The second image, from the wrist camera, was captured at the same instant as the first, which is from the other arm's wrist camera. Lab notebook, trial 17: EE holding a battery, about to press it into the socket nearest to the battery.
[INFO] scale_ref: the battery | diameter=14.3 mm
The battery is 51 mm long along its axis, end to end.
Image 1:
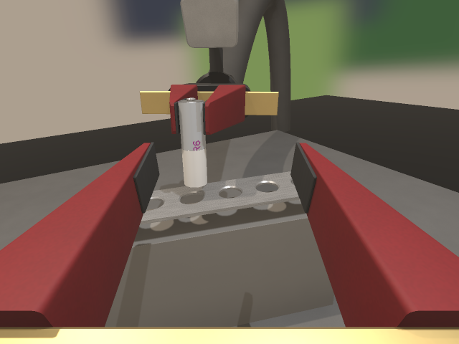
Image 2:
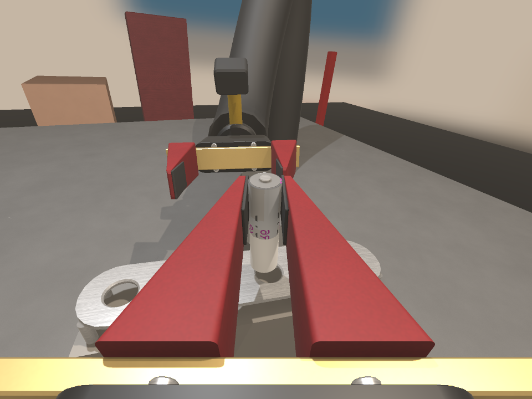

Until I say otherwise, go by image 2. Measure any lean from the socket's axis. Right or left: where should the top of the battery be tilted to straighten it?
right

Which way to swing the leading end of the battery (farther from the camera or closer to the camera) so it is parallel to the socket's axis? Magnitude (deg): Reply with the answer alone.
closer, 3 degrees

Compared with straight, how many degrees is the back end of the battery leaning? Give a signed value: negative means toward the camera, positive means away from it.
-3°

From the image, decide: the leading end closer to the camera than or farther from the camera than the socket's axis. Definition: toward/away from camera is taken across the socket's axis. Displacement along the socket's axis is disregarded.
closer

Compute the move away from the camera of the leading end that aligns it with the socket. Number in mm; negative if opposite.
2.4
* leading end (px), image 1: (195, 183)
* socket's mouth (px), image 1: (191, 197)
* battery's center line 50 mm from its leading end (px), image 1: (191, 100)
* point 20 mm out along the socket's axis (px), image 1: (187, 168)
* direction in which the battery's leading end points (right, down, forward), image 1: [0.01, 0.94, 0.35]
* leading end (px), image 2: (263, 262)
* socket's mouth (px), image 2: (268, 271)
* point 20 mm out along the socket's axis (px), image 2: (271, 244)
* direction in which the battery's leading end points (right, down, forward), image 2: [-0.01, 0.83, 0.56]
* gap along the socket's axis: 8.7 mm
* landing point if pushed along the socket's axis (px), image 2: (262, 274)
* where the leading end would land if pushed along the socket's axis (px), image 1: (197, 195)
